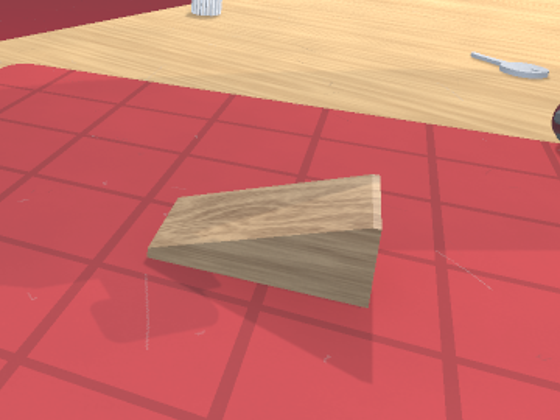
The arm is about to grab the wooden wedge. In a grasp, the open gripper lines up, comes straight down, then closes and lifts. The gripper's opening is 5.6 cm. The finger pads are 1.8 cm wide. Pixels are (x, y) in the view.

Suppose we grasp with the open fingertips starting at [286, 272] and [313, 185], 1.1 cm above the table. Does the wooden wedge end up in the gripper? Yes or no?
Yes
